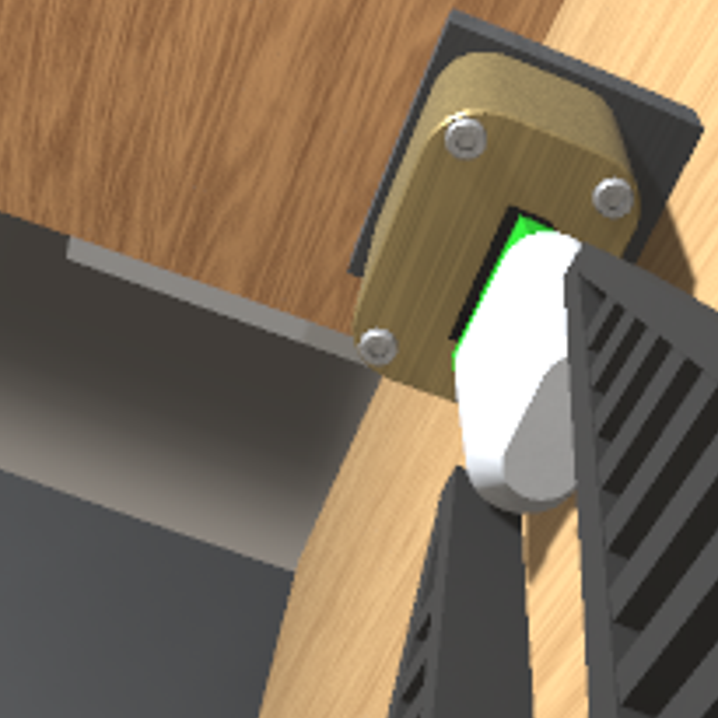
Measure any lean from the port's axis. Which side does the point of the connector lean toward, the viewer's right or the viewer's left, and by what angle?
The viewer's left, 5°
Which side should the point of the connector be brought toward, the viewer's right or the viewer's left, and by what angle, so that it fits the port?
The viewer's right, 5°
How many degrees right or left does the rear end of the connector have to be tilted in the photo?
5° left.
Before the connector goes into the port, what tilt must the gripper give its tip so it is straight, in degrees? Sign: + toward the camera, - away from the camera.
+9°
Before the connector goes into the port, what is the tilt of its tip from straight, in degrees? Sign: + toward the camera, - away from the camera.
-9°
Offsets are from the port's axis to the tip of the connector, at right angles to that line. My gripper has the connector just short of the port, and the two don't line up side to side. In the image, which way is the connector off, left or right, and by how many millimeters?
Right, 1 mm
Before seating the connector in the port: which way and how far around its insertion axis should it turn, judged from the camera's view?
counterclockwise 3°
